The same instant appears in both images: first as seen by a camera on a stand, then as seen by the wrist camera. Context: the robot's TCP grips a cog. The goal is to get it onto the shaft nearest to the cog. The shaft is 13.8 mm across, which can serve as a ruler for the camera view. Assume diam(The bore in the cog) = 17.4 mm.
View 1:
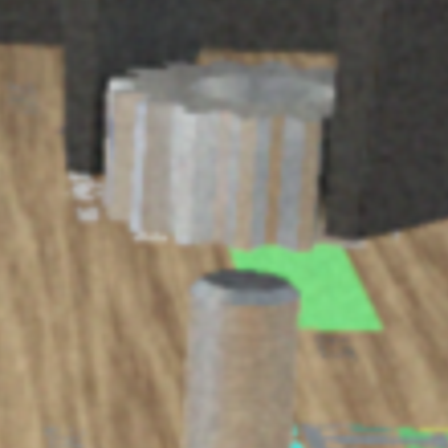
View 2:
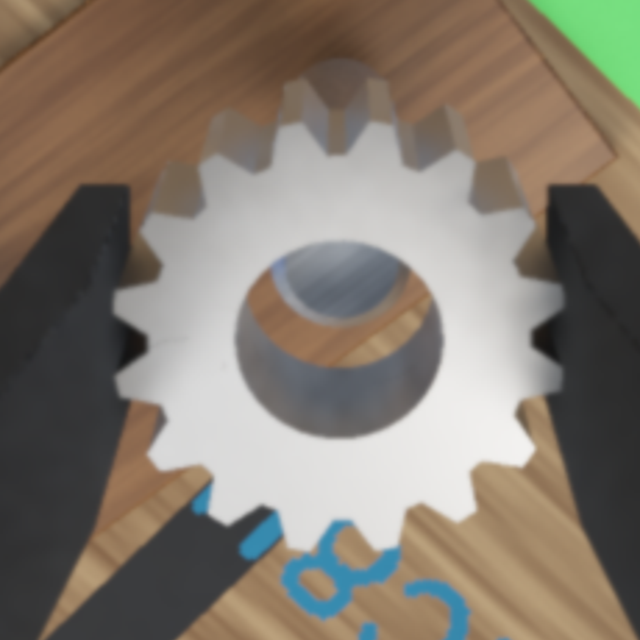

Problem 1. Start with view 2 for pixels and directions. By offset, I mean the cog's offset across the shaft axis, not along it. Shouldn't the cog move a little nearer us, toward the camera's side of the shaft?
No

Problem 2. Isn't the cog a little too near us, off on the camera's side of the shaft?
Yes
